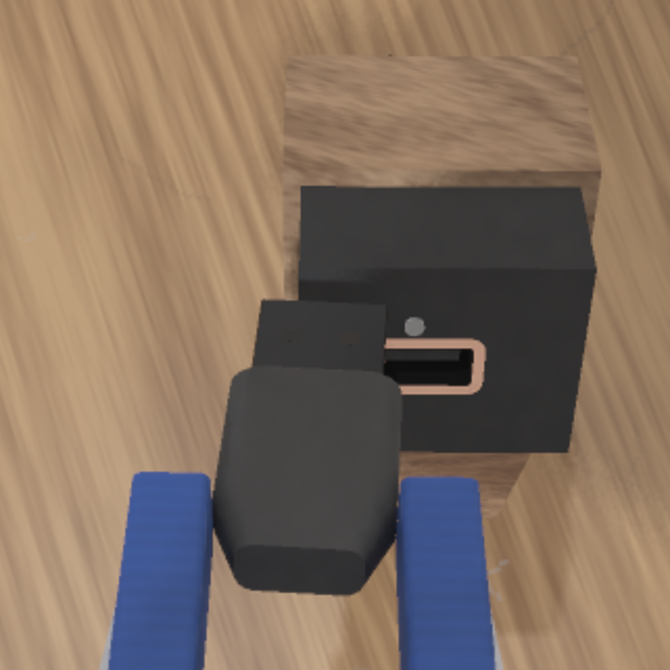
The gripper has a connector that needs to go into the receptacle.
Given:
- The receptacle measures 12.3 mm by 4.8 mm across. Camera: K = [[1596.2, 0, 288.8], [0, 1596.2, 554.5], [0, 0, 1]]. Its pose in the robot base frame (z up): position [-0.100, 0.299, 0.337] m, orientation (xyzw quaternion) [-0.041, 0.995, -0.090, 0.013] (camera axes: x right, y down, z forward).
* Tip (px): (323, 319)
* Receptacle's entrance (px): (412, 366)
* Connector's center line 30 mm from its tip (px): (302, 540)
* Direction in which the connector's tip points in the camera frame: [0.07, -0.71, 0.70]
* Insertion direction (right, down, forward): [0.02, -0.71, 0.70]
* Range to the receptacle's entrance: 16.3 cm
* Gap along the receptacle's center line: 4.2 mm
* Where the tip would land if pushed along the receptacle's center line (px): (324, 293)
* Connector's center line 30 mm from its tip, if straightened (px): (322, 540)

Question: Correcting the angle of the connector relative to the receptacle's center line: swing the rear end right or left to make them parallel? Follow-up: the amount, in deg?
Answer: Right, 3°

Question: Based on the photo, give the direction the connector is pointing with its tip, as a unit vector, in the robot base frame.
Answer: [0.00, -0.83, -0.56]

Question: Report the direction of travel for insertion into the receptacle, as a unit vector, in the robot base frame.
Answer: [0.06, -0.82, -0.56]

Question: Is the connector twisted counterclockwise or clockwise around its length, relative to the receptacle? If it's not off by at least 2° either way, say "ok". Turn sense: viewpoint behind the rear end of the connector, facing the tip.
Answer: ok

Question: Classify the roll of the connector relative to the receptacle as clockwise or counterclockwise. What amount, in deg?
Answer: Clockwise, 1°

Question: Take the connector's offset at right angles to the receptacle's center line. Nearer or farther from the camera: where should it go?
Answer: farther

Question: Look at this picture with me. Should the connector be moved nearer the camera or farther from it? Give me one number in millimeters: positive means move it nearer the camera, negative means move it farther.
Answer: -9.5 mm

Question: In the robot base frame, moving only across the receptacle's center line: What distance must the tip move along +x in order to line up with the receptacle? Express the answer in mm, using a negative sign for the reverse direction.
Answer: -9.3

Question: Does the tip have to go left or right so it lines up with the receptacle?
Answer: Right

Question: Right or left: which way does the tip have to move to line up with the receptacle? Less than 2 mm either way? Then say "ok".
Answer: Right
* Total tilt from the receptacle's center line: 3°
